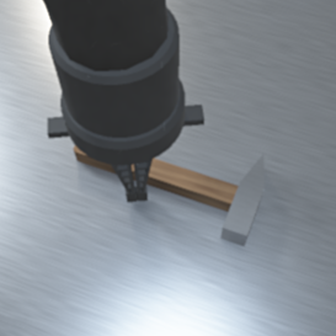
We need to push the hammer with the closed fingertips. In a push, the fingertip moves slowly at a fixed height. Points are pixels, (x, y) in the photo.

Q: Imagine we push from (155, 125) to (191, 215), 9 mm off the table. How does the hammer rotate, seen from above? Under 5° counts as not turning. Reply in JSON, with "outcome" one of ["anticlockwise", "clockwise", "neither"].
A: {"outcome": "anticlockwise"}
